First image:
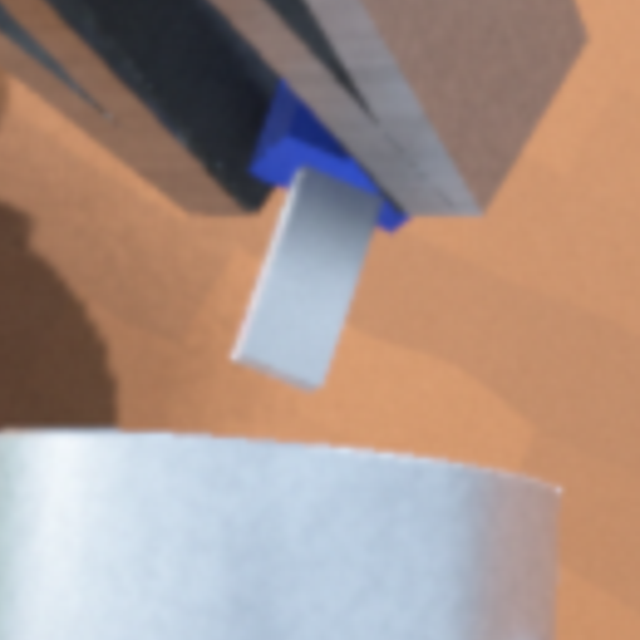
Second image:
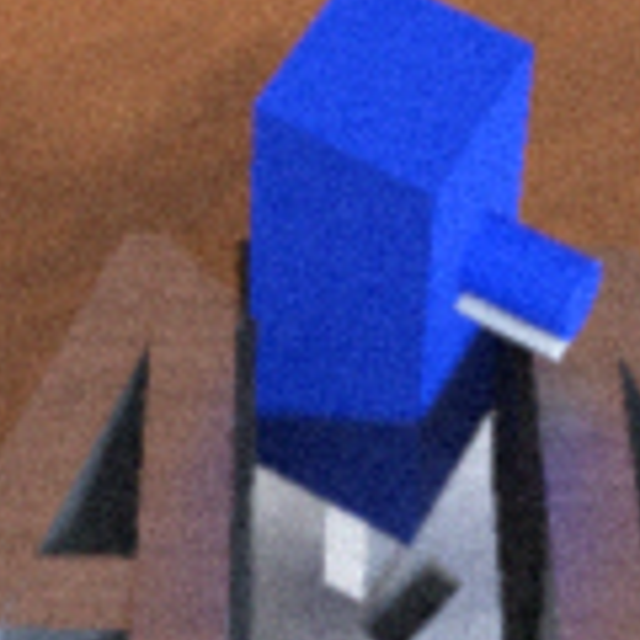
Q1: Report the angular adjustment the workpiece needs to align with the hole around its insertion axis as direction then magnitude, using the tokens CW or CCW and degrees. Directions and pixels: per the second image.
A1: CW 15.2

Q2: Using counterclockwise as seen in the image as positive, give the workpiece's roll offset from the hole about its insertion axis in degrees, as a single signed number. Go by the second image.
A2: 15.2

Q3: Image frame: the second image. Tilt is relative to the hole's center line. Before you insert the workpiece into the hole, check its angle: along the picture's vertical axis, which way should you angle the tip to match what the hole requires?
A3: Up

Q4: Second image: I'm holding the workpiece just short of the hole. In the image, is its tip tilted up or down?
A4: Down

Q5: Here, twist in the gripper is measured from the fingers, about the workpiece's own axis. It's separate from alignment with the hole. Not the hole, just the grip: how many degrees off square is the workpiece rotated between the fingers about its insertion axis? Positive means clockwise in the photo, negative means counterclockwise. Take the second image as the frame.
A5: 29.5°

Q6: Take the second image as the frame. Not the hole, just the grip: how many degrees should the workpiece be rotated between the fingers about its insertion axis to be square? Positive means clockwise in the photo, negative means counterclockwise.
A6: -29.5°

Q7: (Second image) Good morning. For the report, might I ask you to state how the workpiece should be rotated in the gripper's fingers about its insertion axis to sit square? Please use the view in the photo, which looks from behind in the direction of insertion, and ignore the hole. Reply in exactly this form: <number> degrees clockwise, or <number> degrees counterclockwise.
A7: 29.5 degrees counterclockwise

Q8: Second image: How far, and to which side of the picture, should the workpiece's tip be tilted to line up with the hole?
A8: 4.4° to the right

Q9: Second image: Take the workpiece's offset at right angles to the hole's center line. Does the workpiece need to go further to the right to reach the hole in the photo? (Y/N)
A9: Y

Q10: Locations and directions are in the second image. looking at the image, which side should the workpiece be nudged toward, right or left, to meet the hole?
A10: right

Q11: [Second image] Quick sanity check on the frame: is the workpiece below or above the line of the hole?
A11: Above
